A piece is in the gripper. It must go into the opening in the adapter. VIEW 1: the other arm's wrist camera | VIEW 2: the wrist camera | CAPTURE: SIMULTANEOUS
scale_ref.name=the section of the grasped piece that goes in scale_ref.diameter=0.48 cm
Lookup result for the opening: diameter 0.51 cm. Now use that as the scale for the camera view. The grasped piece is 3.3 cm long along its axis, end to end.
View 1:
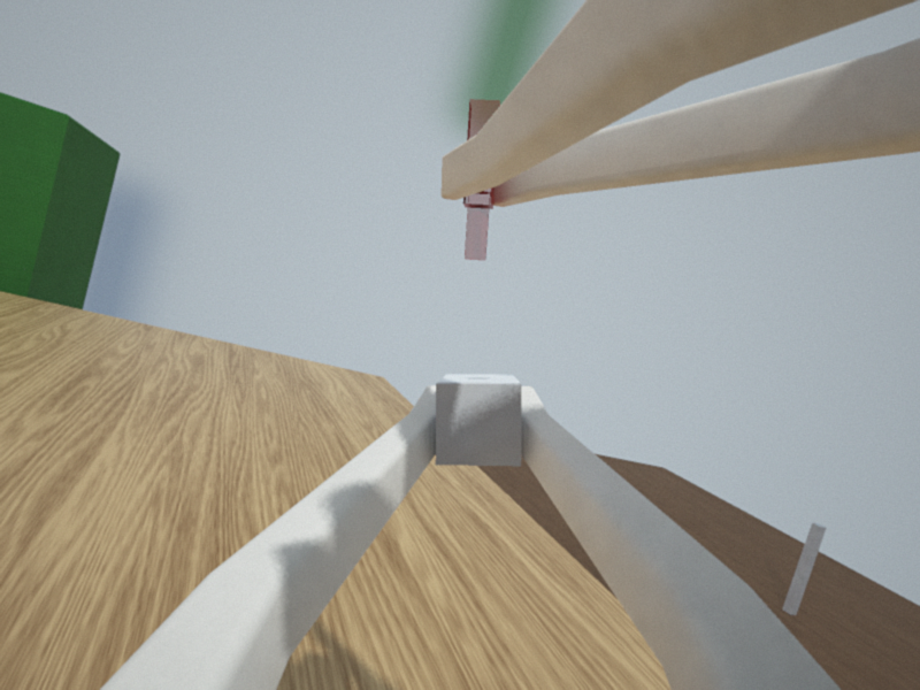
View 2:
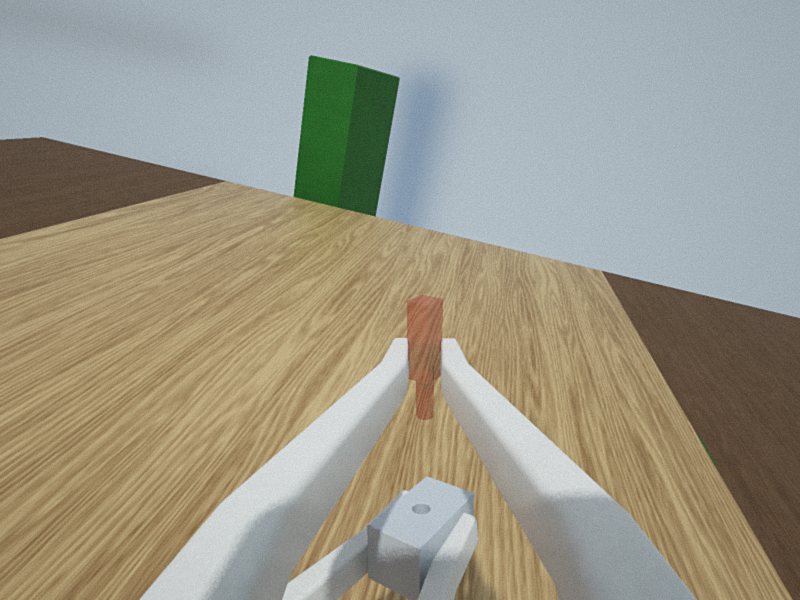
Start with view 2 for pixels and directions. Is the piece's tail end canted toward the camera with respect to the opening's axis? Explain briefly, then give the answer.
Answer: If it were straight, the piece would be seen about 66° from end-on
It's seen about 60° from end-on
Its tail end leans 66 - 60 = 6° toward the camera, so its tip points away from the camera
=> yes
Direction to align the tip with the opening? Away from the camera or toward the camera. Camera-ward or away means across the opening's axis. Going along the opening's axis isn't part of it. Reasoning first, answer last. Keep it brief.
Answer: View 2: tip at [424, 415], opening at [421, 508]
View 1: tip at [475, 259], opening at [477, 378]
Let g be the gap along the axis, d the offset away from view 2's camera, and s the offset to the right in view 2
s ≈ 1.0 mm
In view 2 it looks 23.5 mm out along the axis: 0.84 g + 0.55 d = 23.5
In view 1 it looks 26.3 mm out along the axis: 1.0 g + 0.05 d + 0.03 s = 26.3
Solving: g = 26.1 mm, d = 2.8 mm
=> toward
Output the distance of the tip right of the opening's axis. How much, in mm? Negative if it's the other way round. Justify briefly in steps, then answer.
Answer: Tip at [424, 415], opening at [421, 508]
Gap along the axis ≈ 26.1 mm
Pushed straight in, it lands at [424, 502]
Its miss has a component of 3.6 px right
Scale that way ≈ 3.57 px/mm
Offset = 3.6 / 3.57 = 1.0 mm
=> 1.0
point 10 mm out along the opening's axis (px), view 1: [477, 332]
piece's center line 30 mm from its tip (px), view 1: [484, 119]
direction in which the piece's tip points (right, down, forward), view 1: [-0.06, 0.99, 0.11]
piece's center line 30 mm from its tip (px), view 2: [425, 311]
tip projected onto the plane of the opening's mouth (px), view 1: [474, 377]
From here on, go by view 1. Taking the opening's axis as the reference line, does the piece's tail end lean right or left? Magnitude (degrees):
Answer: right, 4°
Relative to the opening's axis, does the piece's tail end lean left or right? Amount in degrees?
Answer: right, 4°
